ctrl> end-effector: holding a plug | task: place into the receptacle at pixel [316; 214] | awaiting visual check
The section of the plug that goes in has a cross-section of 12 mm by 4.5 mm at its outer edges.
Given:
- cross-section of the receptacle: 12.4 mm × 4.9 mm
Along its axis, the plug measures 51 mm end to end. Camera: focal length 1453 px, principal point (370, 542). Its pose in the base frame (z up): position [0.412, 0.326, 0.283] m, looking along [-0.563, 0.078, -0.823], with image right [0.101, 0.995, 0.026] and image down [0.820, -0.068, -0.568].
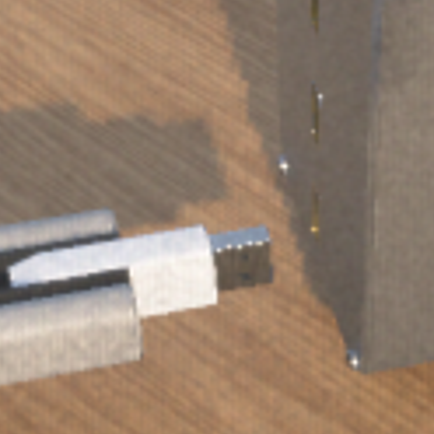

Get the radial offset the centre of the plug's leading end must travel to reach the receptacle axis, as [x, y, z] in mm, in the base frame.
[-8.9, -1.5, -0.1]

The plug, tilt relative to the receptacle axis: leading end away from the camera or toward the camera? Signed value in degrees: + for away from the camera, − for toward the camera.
0

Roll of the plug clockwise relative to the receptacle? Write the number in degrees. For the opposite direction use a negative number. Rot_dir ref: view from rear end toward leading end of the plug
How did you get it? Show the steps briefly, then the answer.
Across its leading end, its midline runs from (268, 232) to (270, 275)
Matched to the receptacle, that would run from (268, 232) to (270, 275)
So it's rolled about 0°
Answer: 0

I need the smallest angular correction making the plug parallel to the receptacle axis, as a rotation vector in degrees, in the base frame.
[0, 0, 0]

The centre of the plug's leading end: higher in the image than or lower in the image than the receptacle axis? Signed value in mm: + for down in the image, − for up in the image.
6.2
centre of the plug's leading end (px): (269, 254)
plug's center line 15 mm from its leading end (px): (196, 267)
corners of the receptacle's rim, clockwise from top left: (313, 183), (319, 199), (319, 244), (313, 228)
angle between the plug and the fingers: 0 deg
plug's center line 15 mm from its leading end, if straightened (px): (196, 267)
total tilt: 0 deg
